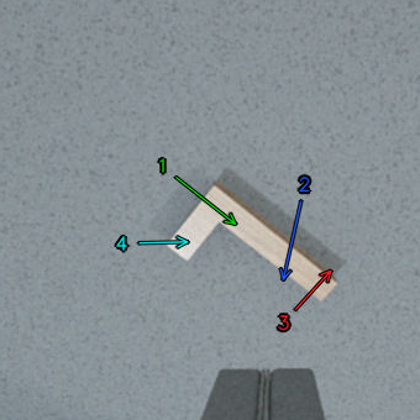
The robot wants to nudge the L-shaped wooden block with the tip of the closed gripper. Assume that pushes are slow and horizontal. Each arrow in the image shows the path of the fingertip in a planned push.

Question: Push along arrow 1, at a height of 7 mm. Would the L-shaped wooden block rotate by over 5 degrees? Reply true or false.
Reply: false
